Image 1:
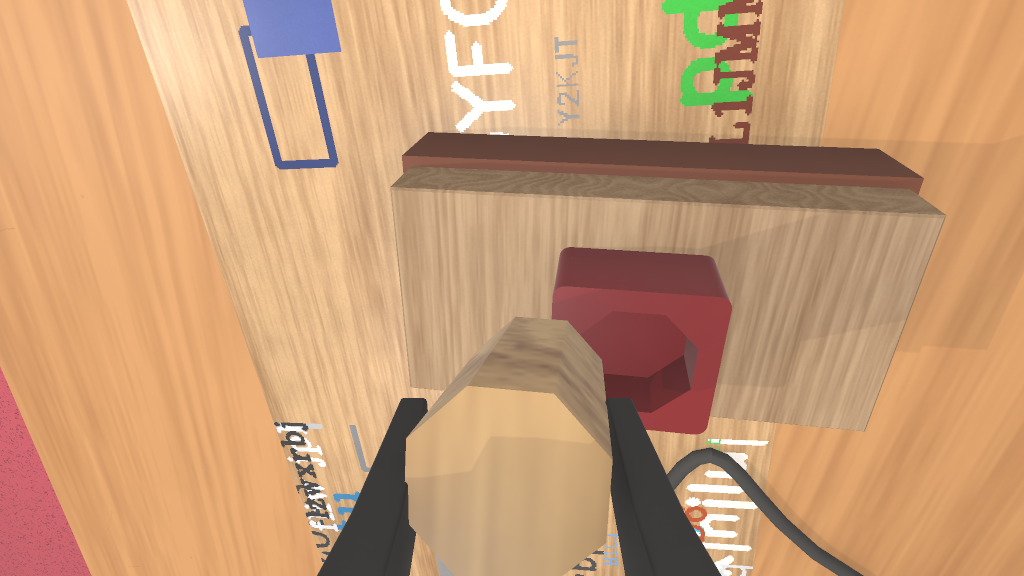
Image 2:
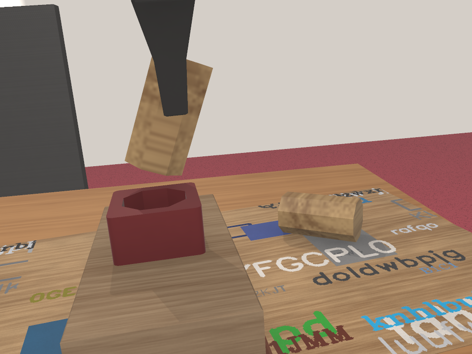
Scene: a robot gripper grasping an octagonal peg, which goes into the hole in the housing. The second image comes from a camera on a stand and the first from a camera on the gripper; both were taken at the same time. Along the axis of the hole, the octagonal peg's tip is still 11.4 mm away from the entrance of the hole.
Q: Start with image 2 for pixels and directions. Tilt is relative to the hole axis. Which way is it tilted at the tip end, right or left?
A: left

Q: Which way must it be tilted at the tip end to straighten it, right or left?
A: right

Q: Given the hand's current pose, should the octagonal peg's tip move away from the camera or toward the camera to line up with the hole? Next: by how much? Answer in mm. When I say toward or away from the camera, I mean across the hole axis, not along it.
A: Toward, 24.2 mm

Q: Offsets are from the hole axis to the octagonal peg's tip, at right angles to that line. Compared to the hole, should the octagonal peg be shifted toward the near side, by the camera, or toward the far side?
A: Toward the near side, 24.2 mm.

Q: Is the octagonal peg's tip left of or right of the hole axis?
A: Right

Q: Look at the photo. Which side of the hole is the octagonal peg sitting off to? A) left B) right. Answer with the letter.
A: B

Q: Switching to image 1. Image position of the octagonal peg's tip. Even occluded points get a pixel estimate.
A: [537, 379]

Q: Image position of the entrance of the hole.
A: [632, 364]

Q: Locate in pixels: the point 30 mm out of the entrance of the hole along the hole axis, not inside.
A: [638, 444]

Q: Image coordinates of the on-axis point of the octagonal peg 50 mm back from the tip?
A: [512, 463]

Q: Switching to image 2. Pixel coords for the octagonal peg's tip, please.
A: [153, 165]

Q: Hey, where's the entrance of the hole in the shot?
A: [154, 198]

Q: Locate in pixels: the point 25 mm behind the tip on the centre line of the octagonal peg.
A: [165, 121]

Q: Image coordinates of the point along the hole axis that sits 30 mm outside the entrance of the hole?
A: [147, 140]

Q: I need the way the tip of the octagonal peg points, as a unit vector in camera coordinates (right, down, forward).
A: [-0.30, 0.93, 0.20]

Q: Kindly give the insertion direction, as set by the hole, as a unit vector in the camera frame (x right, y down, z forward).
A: [0.07, 0.96, 0.27]

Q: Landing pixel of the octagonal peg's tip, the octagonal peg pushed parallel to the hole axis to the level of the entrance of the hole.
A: [156, 185]

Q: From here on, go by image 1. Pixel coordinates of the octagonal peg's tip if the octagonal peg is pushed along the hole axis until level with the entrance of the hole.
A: [542, 353]

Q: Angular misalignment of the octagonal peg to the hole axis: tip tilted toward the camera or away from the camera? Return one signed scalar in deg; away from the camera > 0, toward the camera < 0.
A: +21.3

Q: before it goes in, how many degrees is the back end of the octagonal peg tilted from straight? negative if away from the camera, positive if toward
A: +21.3°
